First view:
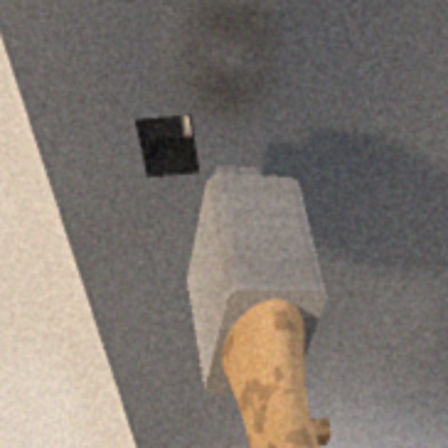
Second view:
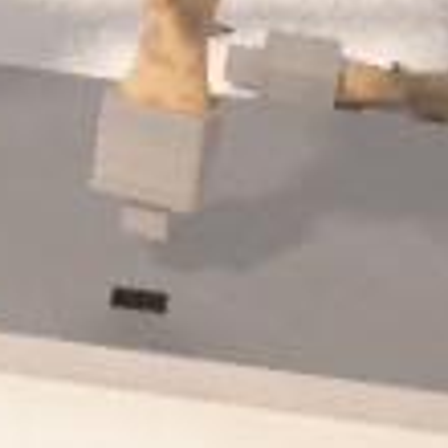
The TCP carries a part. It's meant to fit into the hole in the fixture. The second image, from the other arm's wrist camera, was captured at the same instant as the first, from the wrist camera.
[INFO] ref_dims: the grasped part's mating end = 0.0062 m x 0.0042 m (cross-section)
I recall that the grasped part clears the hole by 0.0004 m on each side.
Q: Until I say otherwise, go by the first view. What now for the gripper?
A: Swing the part's back end 5.4° left, pivoting on its tip. Twist it 15.3° counterclockwise, as seen from its back end. Move the part 6.1 mm left and 0.9 mm away from the camera. Then slide it straight in.
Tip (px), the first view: [231, 189]
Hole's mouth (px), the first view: [168, 147]
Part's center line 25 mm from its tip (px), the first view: [273, 399]
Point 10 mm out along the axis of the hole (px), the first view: [170, 220]
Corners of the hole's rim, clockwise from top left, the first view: [137, 121], [188, 117], [197, 171], [149, 175]
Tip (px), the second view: [146, 231]
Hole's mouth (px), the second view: [139, 299]
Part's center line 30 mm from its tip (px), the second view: [177, 20]
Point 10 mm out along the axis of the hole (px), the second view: [147, 233]
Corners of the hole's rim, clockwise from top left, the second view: [115, 286], [167, 293], [163, 312], [111, 305]
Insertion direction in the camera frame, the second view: [-0.11, 0.91, 0.39]
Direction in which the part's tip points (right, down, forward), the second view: [-0.14, 0.94, 0.31]
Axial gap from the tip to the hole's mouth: 7.0 mm
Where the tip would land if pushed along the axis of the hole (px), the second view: [141, 276]
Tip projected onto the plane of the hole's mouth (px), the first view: [228, 139]
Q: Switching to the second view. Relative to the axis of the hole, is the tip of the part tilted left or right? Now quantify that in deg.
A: Left, 1.5°
